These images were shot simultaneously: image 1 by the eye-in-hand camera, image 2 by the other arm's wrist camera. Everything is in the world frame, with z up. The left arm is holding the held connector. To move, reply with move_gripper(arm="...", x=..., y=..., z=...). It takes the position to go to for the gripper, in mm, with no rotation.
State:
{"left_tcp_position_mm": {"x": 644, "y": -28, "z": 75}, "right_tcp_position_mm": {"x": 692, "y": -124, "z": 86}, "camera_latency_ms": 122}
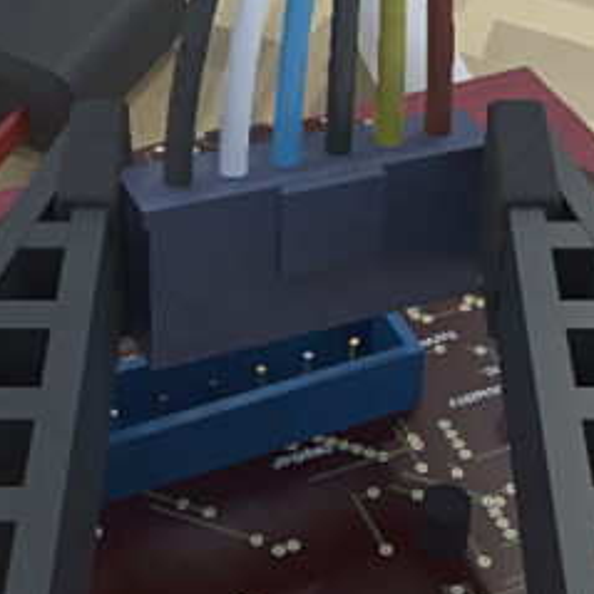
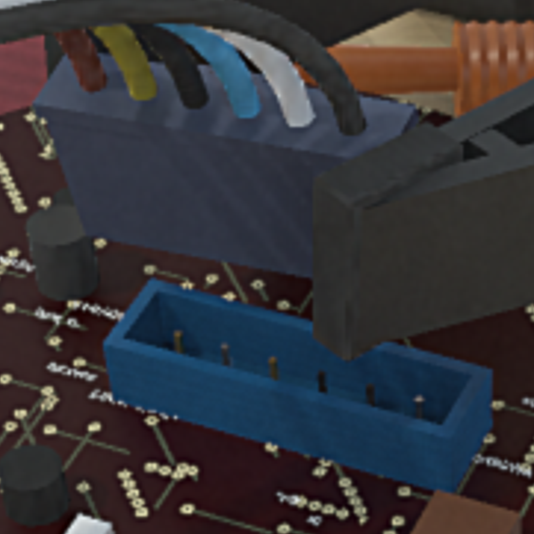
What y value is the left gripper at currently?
-28
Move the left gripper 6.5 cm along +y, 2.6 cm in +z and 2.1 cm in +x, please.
move_gripper(arm="left", x=665, y=37, z=101)
